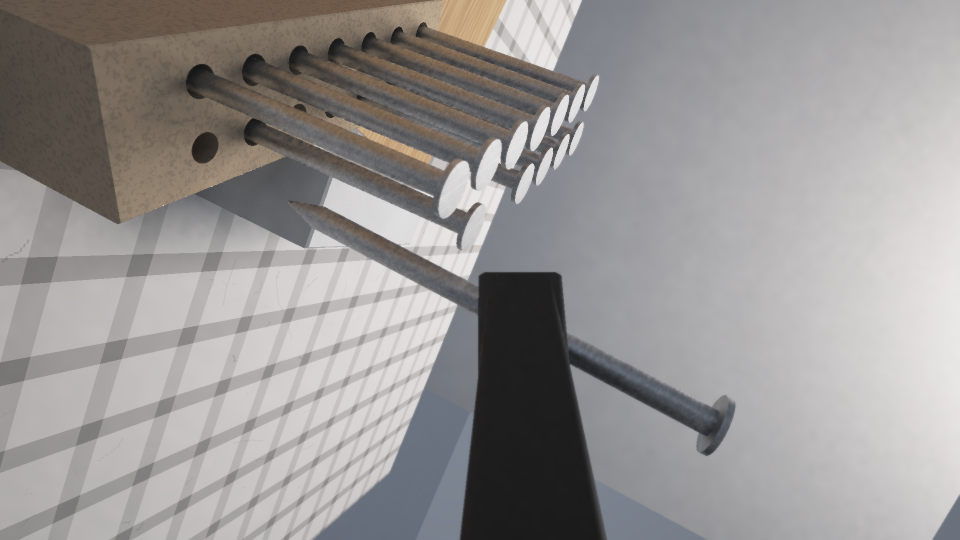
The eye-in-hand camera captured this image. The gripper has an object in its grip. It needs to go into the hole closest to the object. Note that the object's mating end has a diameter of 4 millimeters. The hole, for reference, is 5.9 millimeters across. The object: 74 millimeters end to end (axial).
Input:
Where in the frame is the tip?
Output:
[289, 201]
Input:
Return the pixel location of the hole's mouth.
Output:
[205, 148]
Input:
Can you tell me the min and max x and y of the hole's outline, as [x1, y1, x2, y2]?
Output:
[191, 132, 218, 163]
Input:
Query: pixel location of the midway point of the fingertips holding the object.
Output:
[516, 303]
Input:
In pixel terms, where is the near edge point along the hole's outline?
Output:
[193, 142]
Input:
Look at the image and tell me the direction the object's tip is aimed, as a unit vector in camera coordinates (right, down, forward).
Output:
[-0.87, -0.45, 0.19]
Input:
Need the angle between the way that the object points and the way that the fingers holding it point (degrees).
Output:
61 degrees
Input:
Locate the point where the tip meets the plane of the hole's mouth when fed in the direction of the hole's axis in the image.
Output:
[191, 155]
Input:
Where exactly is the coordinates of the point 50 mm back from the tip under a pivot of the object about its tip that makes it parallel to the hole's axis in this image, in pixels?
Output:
[566, 333]
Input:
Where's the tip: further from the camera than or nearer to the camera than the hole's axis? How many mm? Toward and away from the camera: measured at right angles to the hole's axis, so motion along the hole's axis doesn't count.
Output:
nearer, 2.0 mm
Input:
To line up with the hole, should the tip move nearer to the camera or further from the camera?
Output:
further
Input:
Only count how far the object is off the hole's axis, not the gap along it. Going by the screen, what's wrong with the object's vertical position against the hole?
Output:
It's low
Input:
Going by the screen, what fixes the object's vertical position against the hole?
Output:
Bring it higher
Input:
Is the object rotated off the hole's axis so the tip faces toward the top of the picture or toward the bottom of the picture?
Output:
up
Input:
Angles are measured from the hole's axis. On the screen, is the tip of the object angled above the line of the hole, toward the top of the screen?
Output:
Yes
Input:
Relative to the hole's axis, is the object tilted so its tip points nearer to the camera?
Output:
yes
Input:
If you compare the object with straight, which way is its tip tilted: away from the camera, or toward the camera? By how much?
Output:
Toward the camera, 4 degrees
